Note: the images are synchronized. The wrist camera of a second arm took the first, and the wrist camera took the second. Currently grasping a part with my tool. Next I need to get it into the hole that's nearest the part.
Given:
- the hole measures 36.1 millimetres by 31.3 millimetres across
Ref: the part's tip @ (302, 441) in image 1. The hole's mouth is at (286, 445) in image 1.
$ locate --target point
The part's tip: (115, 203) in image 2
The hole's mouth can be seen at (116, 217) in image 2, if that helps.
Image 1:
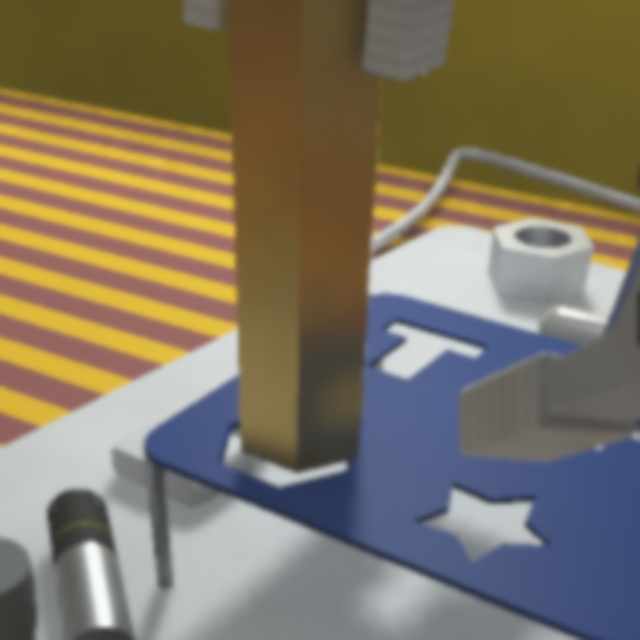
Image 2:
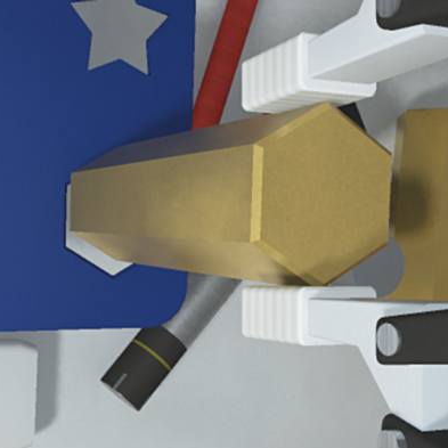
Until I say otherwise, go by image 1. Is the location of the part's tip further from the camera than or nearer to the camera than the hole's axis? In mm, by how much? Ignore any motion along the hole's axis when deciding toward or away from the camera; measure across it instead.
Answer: nearer, 1 mm
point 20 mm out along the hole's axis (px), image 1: (287, 375)
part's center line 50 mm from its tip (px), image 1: (305, 247)
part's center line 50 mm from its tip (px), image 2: (189, 201)
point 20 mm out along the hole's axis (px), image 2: (141, 217)
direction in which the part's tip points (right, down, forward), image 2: [-0.36, -0.07, 0.93]
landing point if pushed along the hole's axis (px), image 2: (113, 203)
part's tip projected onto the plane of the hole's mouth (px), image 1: (302, 448)
